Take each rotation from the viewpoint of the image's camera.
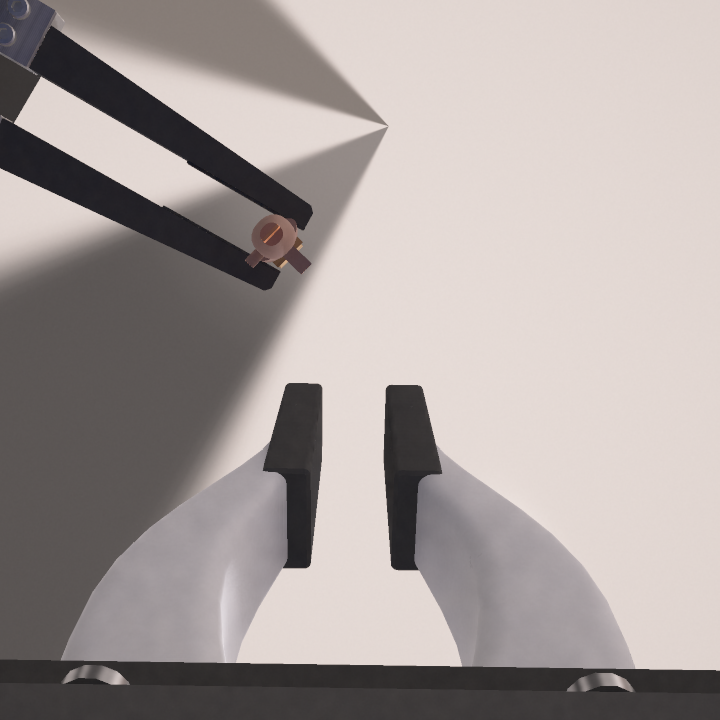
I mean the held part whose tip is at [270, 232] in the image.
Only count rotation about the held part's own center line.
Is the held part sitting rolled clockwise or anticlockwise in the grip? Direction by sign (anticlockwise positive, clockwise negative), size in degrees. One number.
-15.0

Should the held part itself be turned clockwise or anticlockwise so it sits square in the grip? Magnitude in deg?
anticlockwise, 15.0°
